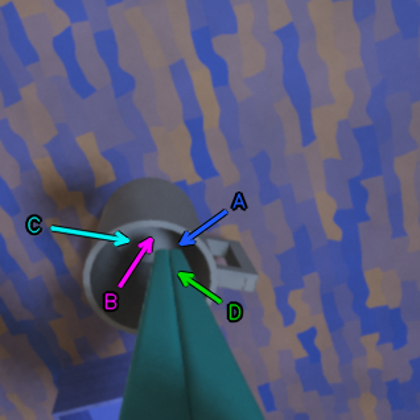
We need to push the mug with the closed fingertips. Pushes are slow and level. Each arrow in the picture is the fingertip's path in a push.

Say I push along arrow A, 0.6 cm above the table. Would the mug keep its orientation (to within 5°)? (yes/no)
no
